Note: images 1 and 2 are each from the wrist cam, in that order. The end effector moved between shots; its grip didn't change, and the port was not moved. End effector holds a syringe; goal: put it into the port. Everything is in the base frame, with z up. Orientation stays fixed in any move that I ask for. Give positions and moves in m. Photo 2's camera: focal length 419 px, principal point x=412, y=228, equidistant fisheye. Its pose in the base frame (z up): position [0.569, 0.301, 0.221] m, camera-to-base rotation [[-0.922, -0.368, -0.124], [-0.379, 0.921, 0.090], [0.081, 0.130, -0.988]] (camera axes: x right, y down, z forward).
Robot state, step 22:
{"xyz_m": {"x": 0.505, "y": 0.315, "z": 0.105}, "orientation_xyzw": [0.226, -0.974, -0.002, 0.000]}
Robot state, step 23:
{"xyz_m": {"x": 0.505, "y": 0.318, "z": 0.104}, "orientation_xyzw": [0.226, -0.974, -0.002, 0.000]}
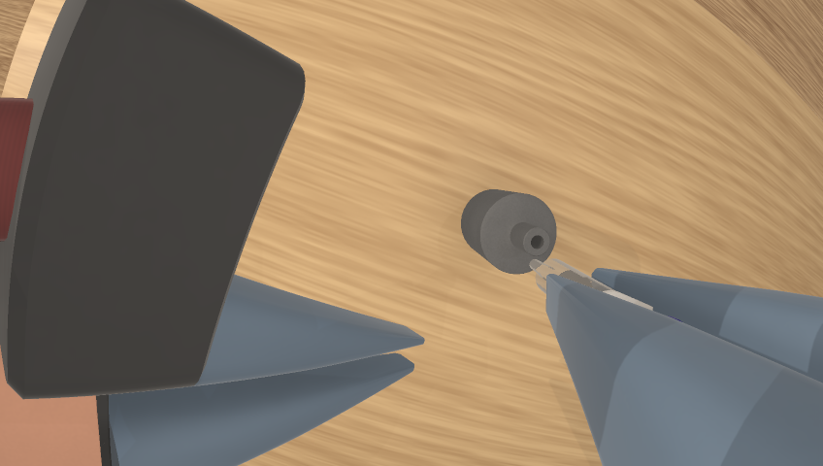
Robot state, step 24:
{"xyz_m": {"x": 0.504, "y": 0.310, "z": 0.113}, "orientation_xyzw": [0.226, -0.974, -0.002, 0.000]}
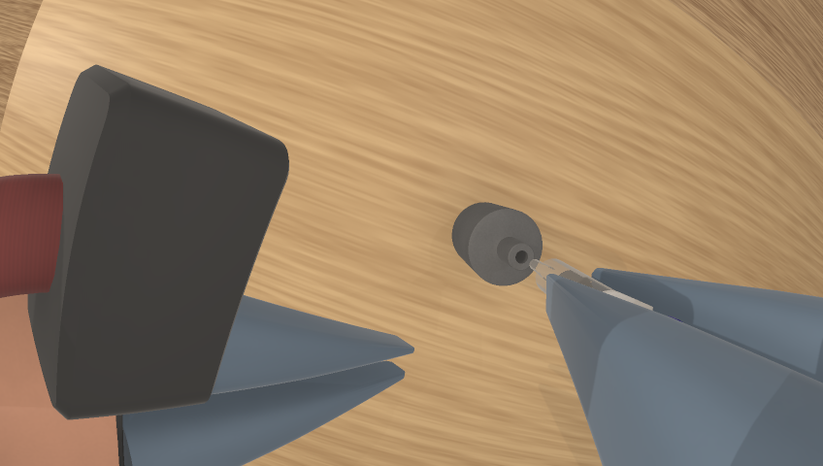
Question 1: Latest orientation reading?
[0.226, -0.974, -0.002, 0.000]
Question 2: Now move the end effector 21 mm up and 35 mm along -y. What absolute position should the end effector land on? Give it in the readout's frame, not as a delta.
{"x": 0.504, "y": 0.275, "z": 0.134}
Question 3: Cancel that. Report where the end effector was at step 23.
{"x": 0.505, "y": 0.318, "z": 0.104}
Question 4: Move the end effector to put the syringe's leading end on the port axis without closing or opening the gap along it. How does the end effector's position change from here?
{"x": 0.002, "y": 0.000, "z": 0.000}
